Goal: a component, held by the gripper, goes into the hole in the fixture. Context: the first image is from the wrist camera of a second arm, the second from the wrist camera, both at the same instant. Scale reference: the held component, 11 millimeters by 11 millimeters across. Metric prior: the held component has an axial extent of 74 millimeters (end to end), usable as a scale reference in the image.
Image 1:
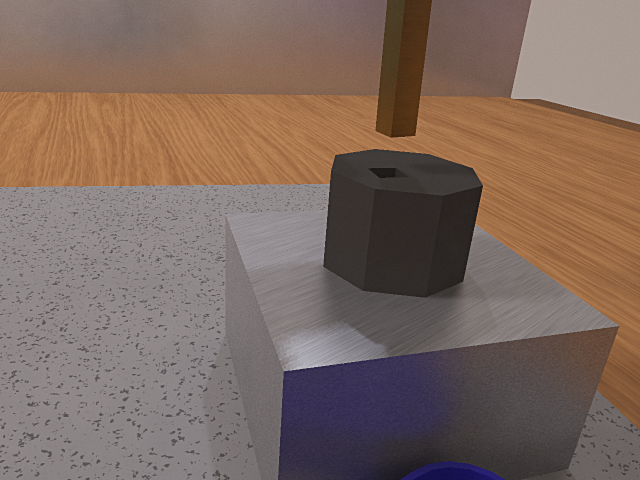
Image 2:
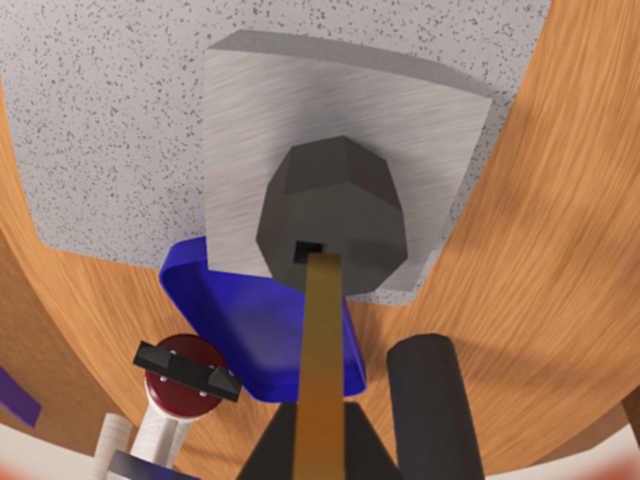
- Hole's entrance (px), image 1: [387, 172]
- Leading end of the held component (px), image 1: [395, 133]
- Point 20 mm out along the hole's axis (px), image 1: [394, 119]
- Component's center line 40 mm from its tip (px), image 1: [407, 20]
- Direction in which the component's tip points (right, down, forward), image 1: [-0.05, 0.91, 0.42]
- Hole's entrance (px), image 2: [309, 253]
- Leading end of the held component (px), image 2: [324, 265]
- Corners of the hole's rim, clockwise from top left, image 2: [296, 240], [327, 244], [322, 266], [292, 263]
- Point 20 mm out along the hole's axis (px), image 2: [308, 292]
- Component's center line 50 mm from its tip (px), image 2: [321, 397]
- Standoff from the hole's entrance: 13.2 mm
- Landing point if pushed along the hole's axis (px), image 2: [324, 240]
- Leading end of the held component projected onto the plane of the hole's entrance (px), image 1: [390, 166]
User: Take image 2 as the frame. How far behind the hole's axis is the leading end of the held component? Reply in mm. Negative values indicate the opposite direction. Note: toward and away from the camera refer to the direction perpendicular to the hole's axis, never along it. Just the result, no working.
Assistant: -6.7
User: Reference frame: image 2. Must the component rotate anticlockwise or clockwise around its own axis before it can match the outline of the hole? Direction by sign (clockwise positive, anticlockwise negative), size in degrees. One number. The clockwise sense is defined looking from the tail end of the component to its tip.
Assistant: 9
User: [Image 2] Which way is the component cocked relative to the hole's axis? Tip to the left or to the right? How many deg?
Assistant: Right, 1°
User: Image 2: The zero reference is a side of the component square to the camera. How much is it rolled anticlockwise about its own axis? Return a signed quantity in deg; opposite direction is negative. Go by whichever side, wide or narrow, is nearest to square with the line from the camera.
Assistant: 1
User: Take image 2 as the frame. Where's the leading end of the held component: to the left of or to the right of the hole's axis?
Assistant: Right
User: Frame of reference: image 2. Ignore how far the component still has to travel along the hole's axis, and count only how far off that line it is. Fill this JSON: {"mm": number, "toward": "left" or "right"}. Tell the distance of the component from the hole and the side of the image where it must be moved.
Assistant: {"mm": 5.5, "toward": "left"}
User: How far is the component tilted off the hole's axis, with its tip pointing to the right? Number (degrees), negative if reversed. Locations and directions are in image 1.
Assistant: 1
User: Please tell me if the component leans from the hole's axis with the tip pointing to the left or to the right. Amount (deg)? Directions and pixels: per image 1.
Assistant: Right, 1°
